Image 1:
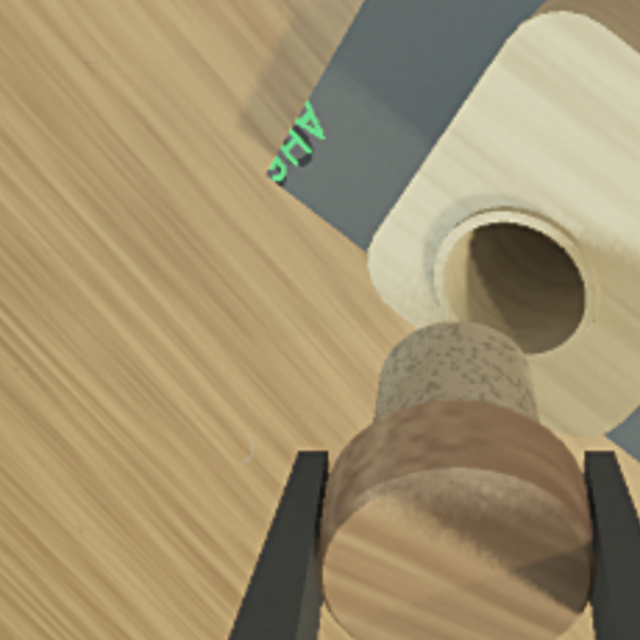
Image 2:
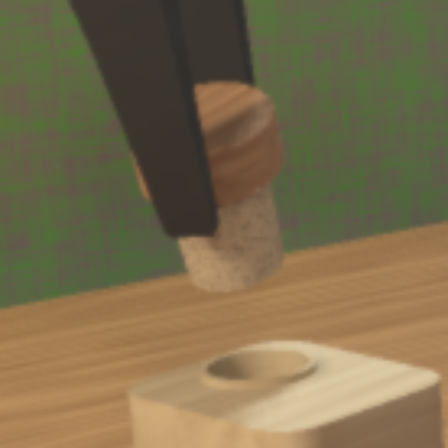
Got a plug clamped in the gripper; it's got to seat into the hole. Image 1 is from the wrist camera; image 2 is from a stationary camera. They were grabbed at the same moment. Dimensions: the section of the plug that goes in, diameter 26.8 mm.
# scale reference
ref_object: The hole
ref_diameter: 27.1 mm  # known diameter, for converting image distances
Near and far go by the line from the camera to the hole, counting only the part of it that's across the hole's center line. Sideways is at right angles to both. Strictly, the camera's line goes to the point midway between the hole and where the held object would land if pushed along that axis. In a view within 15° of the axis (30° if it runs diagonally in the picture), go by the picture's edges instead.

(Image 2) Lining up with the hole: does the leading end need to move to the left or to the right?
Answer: right
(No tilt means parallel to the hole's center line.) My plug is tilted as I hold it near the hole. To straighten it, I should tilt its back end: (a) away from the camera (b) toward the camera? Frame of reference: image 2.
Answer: a
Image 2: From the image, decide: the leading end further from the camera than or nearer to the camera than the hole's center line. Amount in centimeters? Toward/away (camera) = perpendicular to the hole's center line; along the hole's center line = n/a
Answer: further, 0.22 cm
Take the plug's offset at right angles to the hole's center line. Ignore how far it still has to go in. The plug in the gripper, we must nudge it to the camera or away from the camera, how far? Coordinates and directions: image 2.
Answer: To the camera, 2.2 mm.
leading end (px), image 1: [456, 385]
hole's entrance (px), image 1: [513, 290]
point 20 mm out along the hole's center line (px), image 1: [476, 345]
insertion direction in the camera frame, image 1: [0.35, -0.51, 0.79]
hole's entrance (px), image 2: [258, 364]
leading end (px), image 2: [236, 263]
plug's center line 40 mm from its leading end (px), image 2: [203, 133]
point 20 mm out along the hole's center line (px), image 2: [251, 291]
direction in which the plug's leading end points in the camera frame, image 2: [0.15, 0.85, 0.50]
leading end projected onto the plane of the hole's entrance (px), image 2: [245, 363]
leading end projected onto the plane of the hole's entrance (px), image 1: [507, 307]
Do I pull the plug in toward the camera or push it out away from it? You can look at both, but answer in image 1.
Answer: Pull it in toward the camera, 3.8 mm.
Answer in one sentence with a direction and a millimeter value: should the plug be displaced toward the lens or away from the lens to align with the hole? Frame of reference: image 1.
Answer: It should be displaced 3.8 mm toward the lens.
